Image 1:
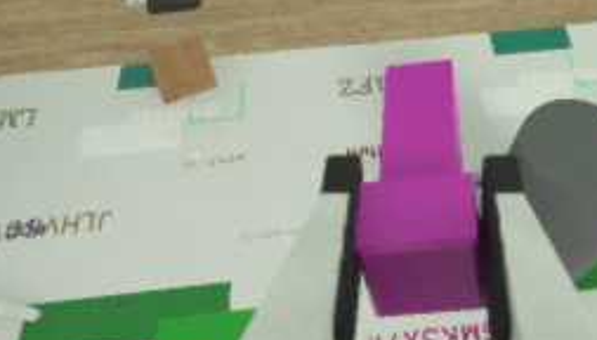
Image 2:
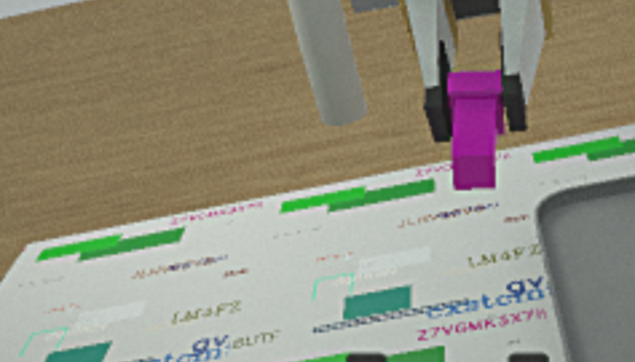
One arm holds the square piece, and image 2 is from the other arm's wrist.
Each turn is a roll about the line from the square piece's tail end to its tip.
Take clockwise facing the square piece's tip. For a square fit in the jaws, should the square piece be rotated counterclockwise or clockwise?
Counterclockwise
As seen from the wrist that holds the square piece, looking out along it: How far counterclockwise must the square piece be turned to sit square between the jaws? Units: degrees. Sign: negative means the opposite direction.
-8
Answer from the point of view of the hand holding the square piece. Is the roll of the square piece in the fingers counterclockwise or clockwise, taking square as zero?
Counterclockwise
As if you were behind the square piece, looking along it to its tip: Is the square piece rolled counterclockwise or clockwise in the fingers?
Counterclockwise
